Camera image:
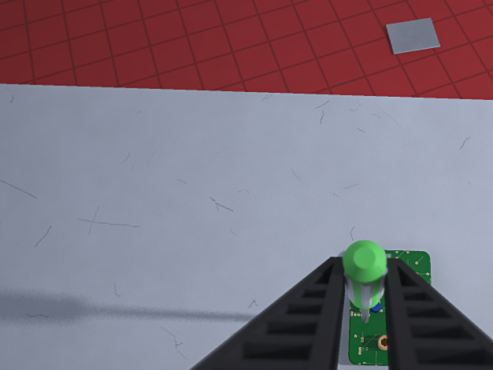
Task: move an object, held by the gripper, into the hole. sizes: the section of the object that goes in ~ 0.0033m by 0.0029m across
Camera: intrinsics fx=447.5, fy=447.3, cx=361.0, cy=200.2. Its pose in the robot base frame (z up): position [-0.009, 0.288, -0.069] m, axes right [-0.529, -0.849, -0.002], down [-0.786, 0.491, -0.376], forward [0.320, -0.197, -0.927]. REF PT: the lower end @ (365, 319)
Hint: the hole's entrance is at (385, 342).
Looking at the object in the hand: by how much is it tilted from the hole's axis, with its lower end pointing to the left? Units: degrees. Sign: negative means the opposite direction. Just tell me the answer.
0
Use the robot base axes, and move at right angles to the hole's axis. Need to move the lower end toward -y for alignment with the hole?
yes
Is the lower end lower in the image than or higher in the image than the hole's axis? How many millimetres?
higher, 9.5 mm
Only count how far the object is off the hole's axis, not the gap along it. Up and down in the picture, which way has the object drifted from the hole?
Up
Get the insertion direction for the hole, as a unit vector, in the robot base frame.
[0.00, 0.00, -1.00]
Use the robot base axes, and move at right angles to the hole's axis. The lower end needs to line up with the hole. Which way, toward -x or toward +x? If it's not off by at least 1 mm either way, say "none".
-x
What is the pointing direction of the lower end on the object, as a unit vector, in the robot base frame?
[-0.01, 0.00, -1.00]
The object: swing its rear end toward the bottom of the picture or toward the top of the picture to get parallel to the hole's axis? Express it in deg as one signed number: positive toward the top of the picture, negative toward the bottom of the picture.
0
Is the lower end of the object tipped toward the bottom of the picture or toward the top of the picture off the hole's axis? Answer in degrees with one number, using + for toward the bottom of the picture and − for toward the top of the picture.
0
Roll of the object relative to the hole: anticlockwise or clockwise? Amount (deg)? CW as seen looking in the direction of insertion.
Unclear from this view: probably between 5 degrees clockwise and 27 degrees anticlockwise. A closer look or another angle would help.
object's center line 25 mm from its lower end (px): (365, 311)
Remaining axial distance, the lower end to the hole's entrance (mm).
Unclear when looking along the axis: about 0 to 6 mm. A look from the side would help.
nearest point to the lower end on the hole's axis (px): (385, 341)
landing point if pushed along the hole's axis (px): (365, 320)
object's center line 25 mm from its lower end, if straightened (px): (365, 312)
